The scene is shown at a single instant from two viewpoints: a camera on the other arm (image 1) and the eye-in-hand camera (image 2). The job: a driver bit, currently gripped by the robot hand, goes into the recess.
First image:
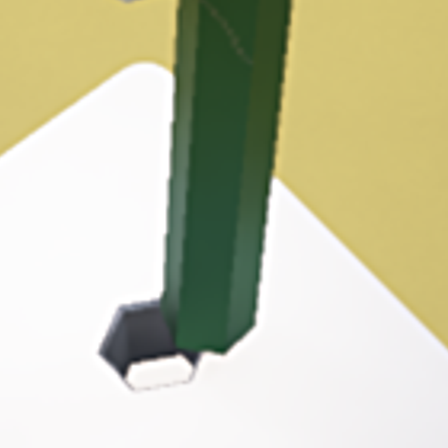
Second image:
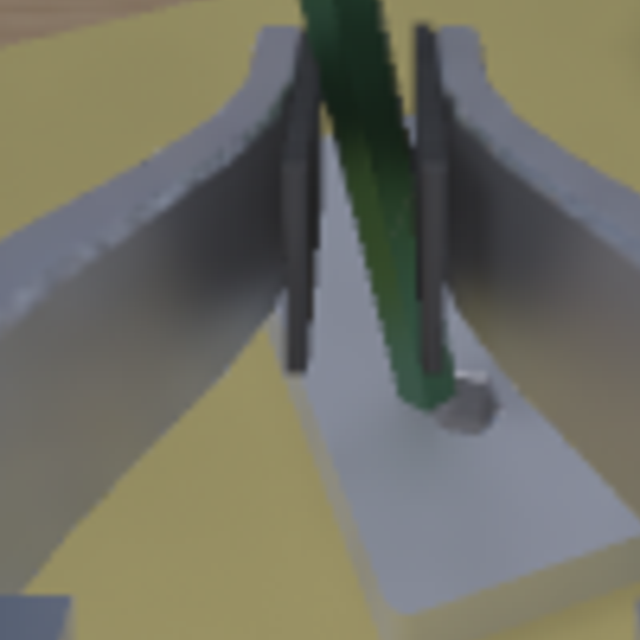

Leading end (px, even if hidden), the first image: (207, 321)
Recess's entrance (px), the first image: (154, 342)
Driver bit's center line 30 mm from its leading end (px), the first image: (228, 74)
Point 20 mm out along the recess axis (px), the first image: (131, 210)
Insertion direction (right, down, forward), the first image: [0.03, 0.40, 0.92]
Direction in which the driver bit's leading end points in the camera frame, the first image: [-0.09, 0.48, 0.87]
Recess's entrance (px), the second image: (464, 403)
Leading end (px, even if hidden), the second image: (427, 385)
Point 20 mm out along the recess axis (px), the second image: (471, 303)
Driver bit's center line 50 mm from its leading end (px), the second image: (369, 123)
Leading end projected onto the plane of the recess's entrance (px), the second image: (427, 395)
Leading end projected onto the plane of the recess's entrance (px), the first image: (209, 335)
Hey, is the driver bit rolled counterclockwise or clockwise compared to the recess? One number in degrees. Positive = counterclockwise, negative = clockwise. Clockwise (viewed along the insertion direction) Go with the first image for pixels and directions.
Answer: -20
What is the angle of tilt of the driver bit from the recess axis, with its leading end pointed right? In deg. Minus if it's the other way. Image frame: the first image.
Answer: -7
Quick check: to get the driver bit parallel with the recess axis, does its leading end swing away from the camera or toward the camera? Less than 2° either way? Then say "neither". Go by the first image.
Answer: Away
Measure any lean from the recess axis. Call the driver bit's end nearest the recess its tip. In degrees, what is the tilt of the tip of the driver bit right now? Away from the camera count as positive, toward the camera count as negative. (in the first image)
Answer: -4°
